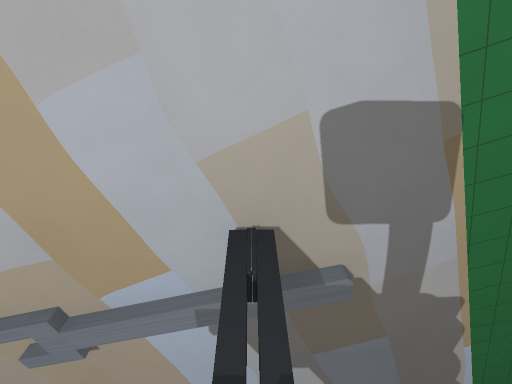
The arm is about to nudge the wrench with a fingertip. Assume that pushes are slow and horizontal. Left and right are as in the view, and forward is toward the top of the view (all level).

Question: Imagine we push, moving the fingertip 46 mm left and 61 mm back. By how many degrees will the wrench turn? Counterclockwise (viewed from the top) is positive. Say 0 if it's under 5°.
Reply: -14

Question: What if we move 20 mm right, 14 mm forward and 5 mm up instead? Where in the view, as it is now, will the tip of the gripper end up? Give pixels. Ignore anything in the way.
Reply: (298, 221)

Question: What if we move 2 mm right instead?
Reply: (256, 242)
